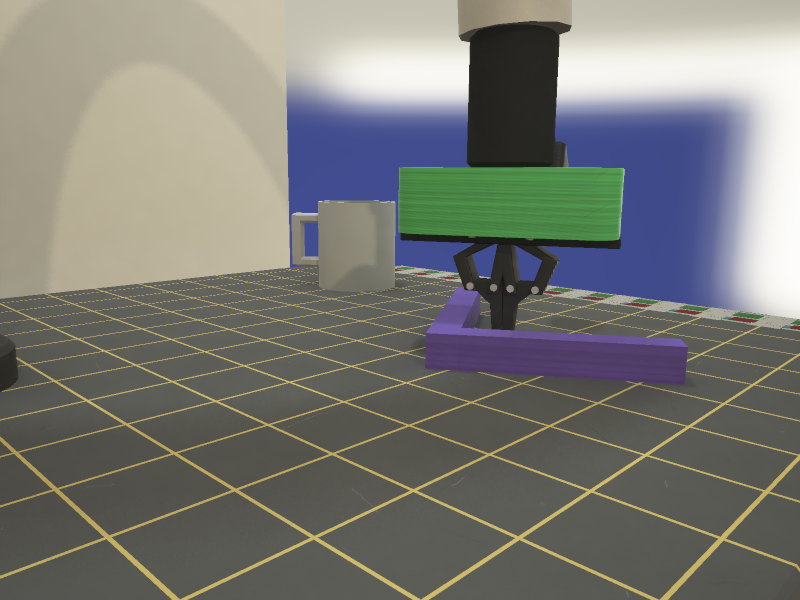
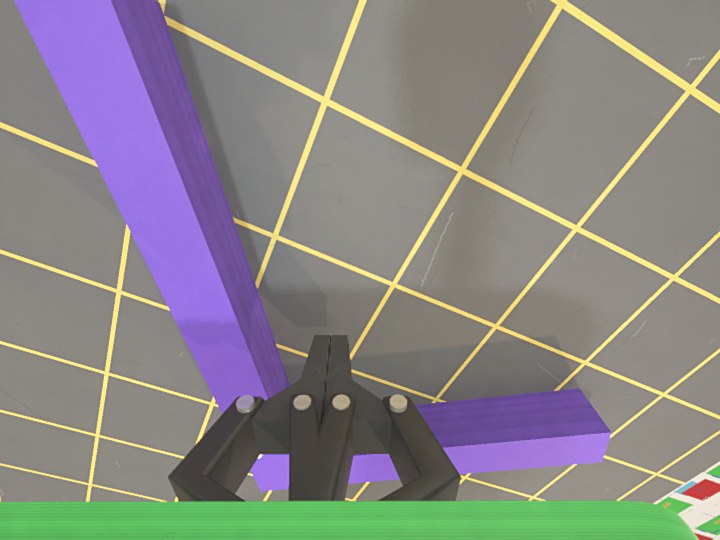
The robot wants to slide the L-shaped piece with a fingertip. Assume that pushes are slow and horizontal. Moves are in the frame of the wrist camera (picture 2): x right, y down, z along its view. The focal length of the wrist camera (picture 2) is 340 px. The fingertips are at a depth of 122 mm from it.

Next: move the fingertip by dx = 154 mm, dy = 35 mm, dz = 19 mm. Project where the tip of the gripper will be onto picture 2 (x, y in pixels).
(707, 424)

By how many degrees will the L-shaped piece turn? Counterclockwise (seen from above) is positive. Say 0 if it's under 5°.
0

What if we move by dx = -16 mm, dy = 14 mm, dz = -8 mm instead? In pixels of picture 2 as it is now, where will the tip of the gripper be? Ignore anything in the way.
(282, 396)
